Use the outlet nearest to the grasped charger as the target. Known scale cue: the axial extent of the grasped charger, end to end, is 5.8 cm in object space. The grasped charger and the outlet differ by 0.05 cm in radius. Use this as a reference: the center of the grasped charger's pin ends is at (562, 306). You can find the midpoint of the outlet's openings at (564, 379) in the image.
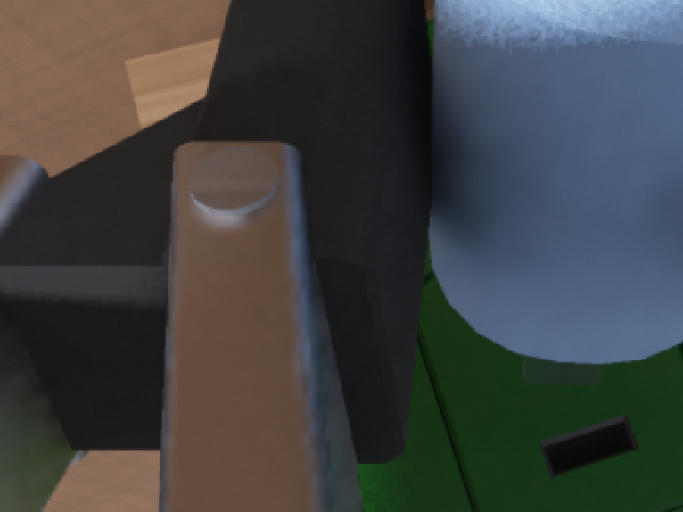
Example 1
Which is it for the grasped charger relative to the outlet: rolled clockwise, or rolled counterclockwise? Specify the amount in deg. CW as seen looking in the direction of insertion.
Clockwise, 21°

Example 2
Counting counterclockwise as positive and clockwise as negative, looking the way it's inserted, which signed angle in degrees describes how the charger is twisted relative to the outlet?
-21°

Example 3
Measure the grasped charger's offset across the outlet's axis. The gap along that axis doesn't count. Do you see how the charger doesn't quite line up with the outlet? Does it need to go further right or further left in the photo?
It needs to go further right.

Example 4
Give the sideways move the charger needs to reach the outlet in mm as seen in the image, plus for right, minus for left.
+1.2 mm

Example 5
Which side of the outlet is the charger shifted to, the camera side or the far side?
The far side, 2.7 mm.

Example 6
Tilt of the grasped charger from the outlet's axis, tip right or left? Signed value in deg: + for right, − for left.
-1

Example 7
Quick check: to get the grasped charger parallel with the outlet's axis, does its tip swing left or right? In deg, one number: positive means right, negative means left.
+1

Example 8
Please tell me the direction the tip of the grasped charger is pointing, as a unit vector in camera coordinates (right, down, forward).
[-0.11, 0.53, 0.84]

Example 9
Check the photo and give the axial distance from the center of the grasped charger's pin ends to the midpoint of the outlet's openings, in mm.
9.1 mm

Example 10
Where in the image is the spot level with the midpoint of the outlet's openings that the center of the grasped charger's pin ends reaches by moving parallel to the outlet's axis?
(556, 349)

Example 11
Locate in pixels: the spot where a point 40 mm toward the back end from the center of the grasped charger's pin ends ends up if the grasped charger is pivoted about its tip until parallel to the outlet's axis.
(602, 34)

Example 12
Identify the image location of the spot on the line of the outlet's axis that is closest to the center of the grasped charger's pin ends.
(571, 337)
